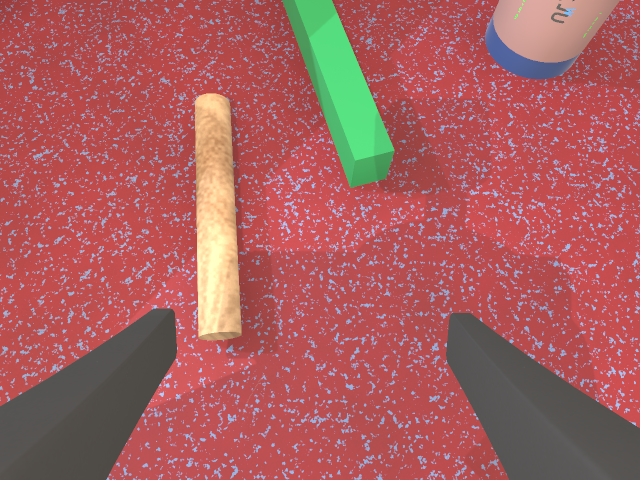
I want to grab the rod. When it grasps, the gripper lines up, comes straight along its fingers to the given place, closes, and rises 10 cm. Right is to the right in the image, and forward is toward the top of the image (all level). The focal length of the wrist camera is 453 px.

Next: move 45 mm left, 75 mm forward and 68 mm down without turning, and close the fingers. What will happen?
The fingers miss it, and close on air.

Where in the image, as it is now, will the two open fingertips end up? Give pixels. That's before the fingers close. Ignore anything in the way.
[140, 204] and [304, 207]

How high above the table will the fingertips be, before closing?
30 mm

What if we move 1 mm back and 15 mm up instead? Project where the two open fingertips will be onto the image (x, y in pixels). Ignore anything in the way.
[160, 324] and [463, 328]

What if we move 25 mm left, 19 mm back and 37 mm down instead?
[126, 404] and [353, 407]
